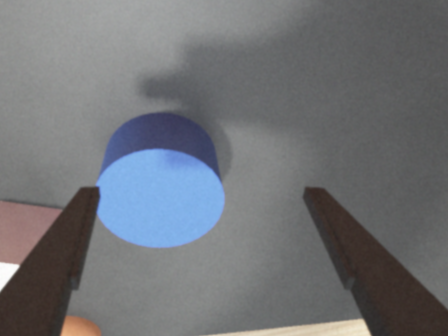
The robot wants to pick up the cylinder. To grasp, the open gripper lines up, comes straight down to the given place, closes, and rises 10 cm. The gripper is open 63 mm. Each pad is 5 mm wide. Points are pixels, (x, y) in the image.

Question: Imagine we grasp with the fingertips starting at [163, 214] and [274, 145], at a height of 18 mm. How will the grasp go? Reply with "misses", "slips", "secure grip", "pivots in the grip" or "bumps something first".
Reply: bumps something first
